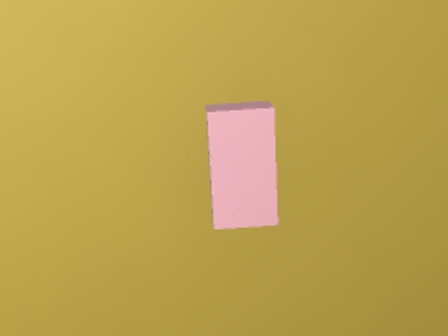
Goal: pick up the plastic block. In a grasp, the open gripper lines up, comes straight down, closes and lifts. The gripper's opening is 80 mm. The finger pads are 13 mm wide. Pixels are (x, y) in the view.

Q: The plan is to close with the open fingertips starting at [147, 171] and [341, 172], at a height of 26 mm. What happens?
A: The fingers miss it, and close on air.
